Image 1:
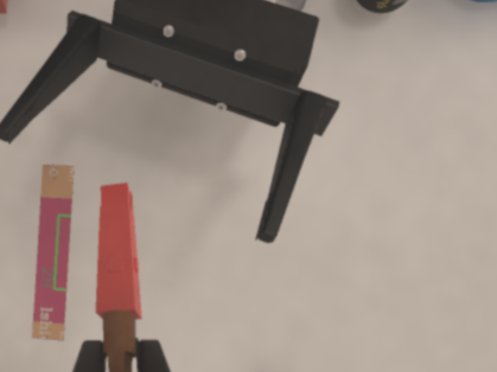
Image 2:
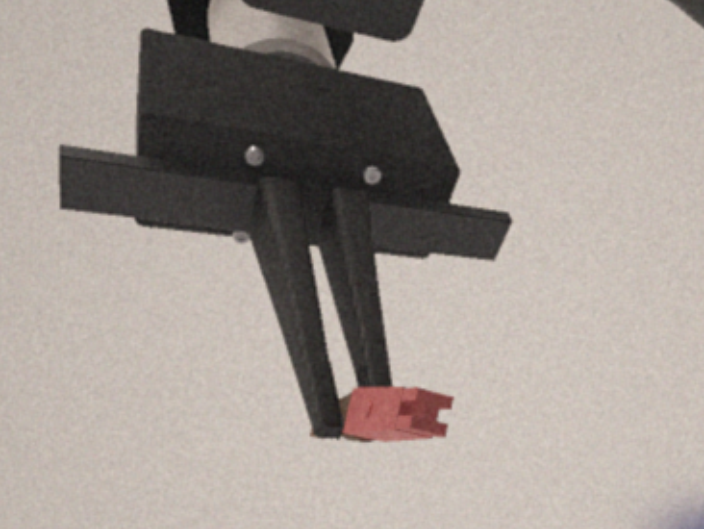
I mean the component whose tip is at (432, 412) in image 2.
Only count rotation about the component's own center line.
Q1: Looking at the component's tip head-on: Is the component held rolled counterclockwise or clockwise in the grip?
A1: clockwise
